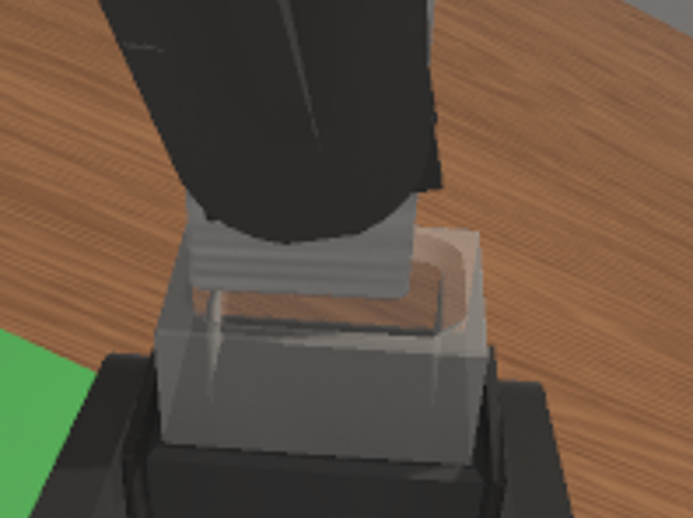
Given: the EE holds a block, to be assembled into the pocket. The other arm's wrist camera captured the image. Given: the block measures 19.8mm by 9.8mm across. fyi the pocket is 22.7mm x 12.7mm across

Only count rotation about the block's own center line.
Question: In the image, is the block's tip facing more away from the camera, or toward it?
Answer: away
